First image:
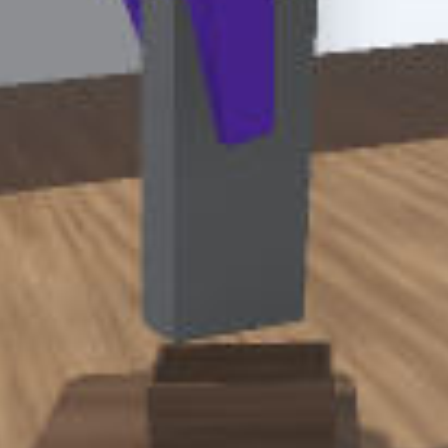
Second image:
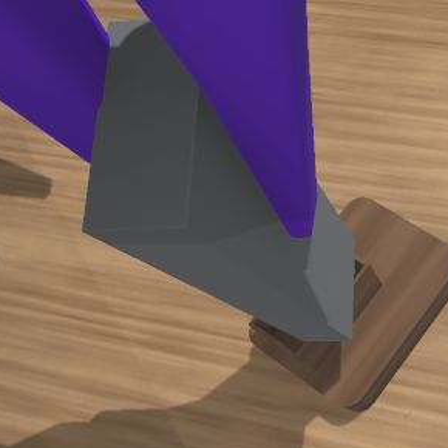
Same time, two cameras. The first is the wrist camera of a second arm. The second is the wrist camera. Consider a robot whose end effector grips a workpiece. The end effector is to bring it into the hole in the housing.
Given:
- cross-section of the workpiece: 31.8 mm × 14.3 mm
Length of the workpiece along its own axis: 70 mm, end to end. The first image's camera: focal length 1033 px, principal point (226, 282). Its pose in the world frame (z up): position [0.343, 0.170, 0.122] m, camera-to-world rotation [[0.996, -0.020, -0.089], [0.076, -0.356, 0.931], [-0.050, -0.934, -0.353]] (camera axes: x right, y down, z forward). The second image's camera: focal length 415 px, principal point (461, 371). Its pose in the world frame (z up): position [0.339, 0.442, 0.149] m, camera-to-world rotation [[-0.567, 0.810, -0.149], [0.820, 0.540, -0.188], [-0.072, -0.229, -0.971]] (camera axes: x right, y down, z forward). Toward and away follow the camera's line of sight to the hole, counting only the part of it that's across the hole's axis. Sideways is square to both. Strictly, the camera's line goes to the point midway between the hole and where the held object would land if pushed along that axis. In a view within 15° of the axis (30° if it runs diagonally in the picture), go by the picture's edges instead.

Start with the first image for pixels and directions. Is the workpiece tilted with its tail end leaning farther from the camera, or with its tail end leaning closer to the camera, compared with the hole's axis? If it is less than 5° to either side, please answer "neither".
neither
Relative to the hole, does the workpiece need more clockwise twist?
Yes.
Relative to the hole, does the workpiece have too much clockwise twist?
No.
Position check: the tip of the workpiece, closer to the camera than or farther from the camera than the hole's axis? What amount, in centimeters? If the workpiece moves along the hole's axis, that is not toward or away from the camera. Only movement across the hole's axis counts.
farther, 0.88 cm
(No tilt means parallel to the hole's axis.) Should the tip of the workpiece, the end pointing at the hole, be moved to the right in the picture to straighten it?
Yes
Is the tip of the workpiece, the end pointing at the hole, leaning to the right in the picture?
No
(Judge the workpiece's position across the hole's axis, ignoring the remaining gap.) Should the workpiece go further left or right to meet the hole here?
right
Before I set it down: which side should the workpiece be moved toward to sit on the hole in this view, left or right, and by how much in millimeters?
Right, 3.3 millimeters
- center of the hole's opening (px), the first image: (241, 363)
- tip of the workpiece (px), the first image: (224, 322)
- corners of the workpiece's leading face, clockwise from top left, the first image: (142, 323), (268, 302), (304, 321), (173, 344)
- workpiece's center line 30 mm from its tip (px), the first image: (226, 184)
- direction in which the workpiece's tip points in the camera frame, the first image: [-0.02, 0.96, 0.29]
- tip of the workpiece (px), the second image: (330, 289)
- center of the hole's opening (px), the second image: (309, 294)
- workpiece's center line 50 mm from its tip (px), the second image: (231, 199)
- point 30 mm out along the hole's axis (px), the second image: (257, 244)
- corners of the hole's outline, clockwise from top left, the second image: (322, 238), (364, 265), (295, 353), (253, 323)
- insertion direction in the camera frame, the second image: [0.07, 0.23, 0.97]
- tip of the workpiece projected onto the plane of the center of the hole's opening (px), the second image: (337, 297)
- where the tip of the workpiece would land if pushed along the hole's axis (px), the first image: (225, 346)
